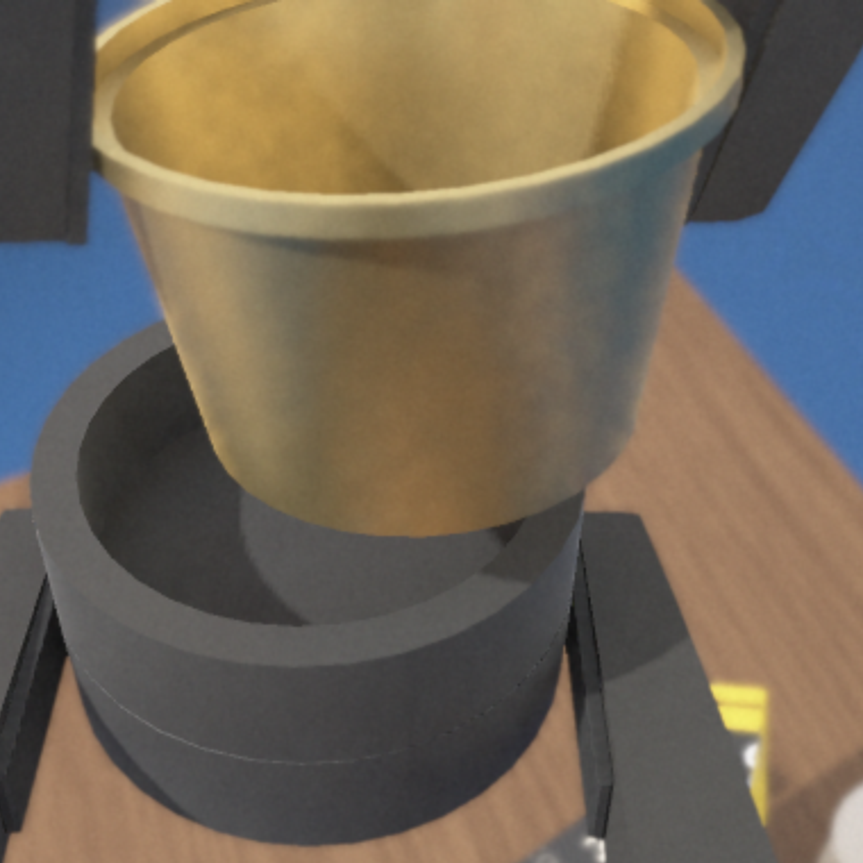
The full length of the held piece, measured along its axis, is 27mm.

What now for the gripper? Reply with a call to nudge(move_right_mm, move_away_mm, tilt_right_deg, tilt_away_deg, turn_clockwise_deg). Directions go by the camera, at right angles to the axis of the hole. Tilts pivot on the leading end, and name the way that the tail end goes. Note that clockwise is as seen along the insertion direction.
nudge(-9.0, 4.5, 4, -6, 0)
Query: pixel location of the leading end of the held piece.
[422, 400]
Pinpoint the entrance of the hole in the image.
[309, 451]
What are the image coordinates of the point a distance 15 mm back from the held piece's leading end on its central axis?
[411, 217]
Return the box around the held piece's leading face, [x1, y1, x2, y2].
[210, 291, 639, 536]
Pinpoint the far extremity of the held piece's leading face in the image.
[415, 292]
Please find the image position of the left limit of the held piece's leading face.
[210, 415]
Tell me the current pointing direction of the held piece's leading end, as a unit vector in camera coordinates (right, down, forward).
[0.07, 0.76, 0.65]
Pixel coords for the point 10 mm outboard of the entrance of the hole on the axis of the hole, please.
[304, 354]
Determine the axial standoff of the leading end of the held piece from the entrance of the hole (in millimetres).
9.0
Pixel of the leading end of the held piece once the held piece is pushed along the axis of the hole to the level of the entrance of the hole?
[421, 486]
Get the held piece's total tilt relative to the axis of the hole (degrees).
7.2
